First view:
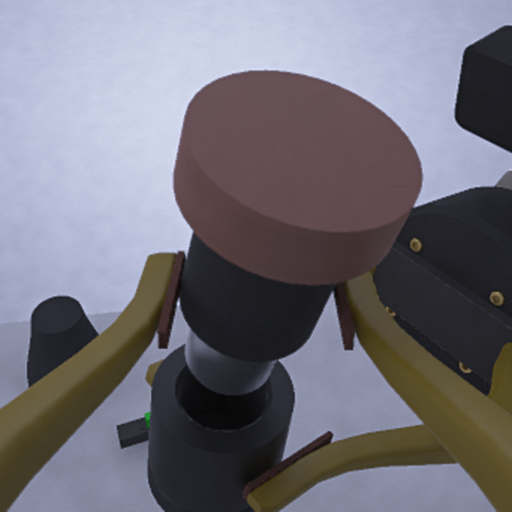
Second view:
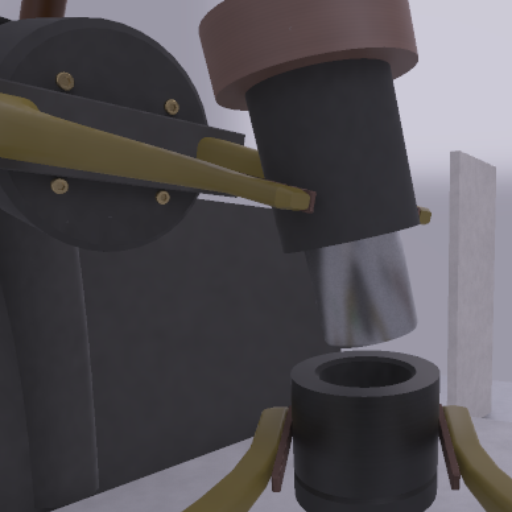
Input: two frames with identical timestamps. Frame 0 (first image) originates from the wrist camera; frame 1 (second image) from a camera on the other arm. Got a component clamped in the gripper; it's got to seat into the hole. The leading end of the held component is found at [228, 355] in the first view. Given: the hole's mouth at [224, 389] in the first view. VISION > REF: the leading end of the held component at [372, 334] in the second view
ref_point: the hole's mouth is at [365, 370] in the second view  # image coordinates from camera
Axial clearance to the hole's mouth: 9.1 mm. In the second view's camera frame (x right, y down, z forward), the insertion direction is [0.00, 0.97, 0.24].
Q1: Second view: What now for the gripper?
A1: Swing the component's back end 12° right, pivoting on its tip. Shift the component 0.16 cm left and 0.17 cm to the far side. Then slide it straight in.
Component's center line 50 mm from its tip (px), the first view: [281, 208]
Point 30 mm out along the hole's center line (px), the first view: [236, 295]
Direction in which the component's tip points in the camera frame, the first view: [-0.23, 0.74, 0.63]
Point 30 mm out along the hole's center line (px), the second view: [364, 240]
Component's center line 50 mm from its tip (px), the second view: [322, 104]
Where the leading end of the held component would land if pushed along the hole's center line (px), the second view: [372, 372]
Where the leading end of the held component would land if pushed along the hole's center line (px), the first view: [225, 381]
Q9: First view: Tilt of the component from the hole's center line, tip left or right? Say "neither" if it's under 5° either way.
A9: Left
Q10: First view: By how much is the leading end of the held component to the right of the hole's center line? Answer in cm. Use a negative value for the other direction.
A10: 0.01
